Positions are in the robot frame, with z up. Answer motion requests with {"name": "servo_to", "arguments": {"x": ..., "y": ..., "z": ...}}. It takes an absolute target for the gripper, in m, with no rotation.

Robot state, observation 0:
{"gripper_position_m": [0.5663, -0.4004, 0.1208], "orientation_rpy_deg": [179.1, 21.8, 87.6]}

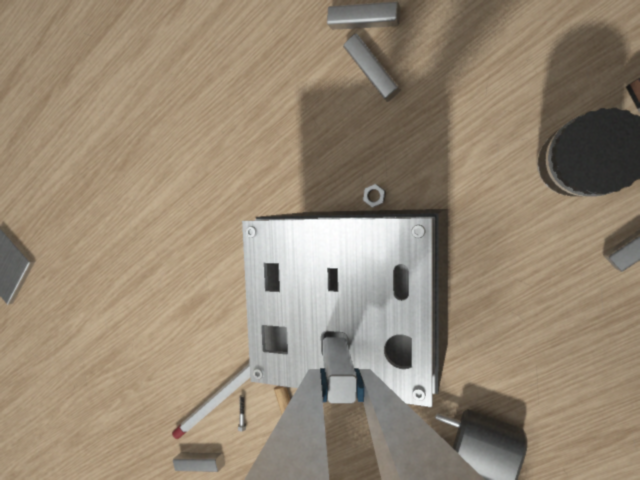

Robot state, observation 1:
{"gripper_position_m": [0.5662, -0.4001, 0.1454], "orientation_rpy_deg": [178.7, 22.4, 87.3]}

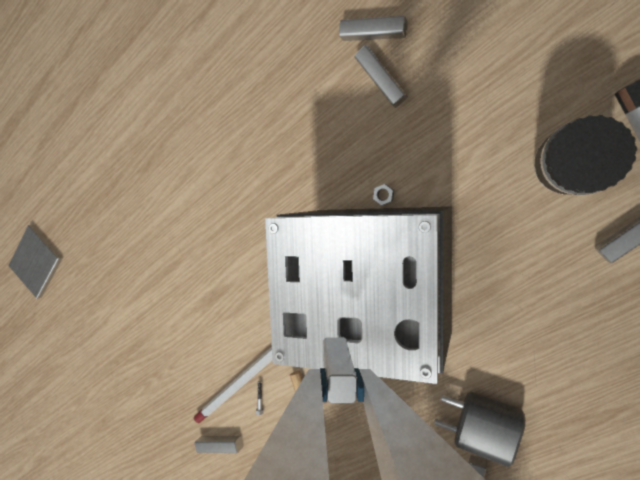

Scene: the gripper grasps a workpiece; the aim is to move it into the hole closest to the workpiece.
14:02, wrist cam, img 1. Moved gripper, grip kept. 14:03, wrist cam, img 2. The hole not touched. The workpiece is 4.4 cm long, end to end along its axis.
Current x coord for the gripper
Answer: 0.5662 m
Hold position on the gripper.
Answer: {"name": "servo_to", "arguments": {"x": 0.5662, "y": -0.4001, "z": 0.1454}}
